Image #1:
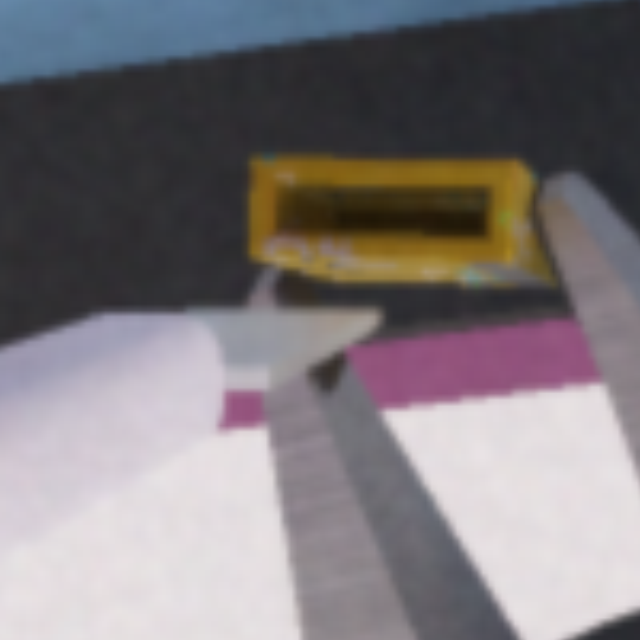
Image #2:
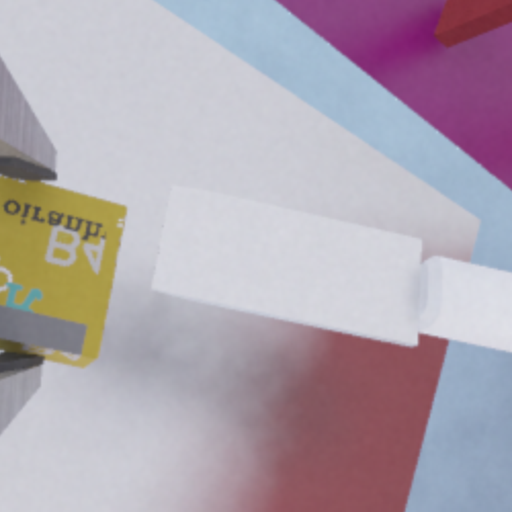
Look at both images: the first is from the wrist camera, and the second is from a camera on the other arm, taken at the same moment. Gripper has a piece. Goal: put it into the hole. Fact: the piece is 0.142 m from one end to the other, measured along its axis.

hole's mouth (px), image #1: (378,208)
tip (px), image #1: (291,314)
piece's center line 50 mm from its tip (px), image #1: (167,371)
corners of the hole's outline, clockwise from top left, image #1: (274,182), (487,185), (485,235), (272,231)
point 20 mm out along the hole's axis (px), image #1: (340,190)
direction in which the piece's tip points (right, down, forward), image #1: [0.26, -0.17, 0.95]
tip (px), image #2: (161,235)
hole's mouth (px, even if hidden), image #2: (107,287)
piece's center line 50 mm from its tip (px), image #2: (395,287)
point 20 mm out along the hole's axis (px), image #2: (194,308)
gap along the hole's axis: 6 mm
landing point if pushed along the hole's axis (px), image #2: (131,227)
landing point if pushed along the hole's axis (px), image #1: (304,317)
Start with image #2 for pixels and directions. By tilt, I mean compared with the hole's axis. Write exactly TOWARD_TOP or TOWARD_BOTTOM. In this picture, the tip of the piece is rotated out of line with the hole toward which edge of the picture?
TOWARD_BOTTOM
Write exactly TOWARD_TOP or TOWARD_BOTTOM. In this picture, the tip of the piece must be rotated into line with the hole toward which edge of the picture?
TOWARD_TOP
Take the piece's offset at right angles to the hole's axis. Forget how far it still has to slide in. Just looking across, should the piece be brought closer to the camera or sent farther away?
farther away
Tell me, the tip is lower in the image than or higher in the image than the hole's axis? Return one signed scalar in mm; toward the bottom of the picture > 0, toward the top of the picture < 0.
-13
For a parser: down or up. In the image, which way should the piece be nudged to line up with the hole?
down
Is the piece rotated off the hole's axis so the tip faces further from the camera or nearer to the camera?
further
